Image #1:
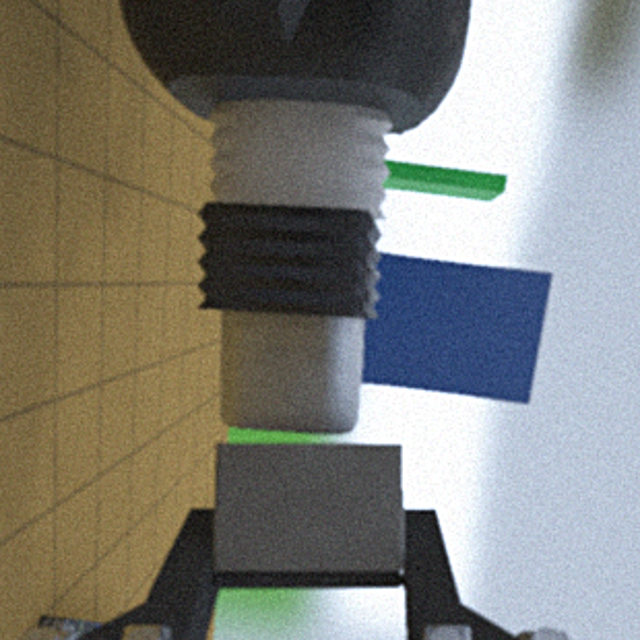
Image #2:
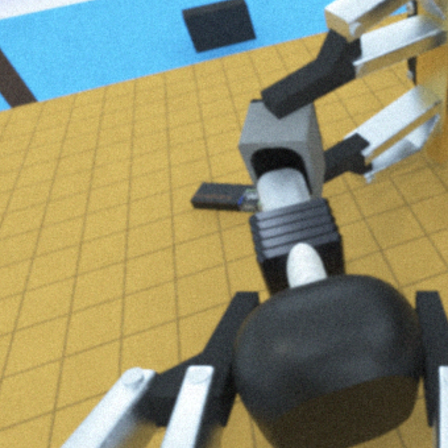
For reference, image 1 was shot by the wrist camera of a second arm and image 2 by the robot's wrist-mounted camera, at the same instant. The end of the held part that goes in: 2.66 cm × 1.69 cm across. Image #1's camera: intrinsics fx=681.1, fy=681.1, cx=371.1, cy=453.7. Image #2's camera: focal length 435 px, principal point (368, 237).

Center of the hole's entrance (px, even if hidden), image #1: (314, 450)
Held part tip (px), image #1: (290, 424)
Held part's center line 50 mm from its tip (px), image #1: (299, 154)
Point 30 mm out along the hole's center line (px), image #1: (316, 303)
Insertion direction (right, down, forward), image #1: [0.00, 0.99, -0.12]
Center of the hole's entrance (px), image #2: (282, 177)
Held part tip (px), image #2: (283, 196)
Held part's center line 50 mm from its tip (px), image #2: (314, 303)
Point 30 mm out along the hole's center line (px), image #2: (270, 242)
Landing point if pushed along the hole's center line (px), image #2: (285, 185)
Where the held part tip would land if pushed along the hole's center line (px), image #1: (290, 450)

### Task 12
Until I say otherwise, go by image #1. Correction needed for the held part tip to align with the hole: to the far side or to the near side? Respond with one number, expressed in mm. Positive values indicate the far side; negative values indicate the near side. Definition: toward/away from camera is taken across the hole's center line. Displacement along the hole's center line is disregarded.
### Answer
-0.6

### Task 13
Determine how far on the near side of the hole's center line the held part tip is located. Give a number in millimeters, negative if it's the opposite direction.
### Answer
-0.6

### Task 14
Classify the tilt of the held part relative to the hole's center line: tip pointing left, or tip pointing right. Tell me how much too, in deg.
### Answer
Left, 1°

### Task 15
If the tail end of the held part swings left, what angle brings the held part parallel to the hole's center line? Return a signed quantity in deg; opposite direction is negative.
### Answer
1

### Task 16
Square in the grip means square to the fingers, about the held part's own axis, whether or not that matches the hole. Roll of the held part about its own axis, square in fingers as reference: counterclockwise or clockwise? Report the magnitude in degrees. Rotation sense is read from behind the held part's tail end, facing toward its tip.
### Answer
Counterclockwise, 1°

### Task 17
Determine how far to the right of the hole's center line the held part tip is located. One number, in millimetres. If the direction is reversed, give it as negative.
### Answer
-4.8

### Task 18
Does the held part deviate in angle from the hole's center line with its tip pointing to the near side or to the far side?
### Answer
Far side

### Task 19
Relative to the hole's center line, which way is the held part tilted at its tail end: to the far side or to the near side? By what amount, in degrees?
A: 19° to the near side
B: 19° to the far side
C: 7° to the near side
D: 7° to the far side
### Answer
A
